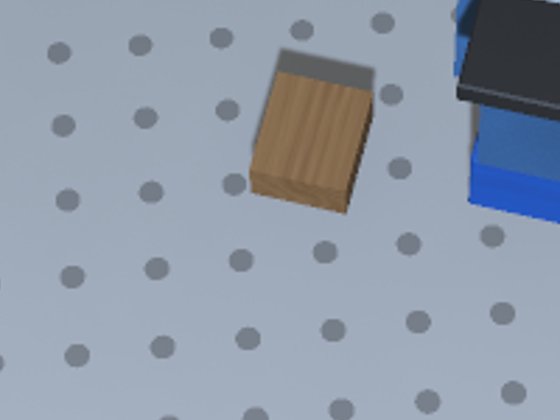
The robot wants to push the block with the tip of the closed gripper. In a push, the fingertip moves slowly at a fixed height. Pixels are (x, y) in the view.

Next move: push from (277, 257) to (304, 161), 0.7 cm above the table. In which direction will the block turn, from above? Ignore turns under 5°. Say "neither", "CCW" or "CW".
neither
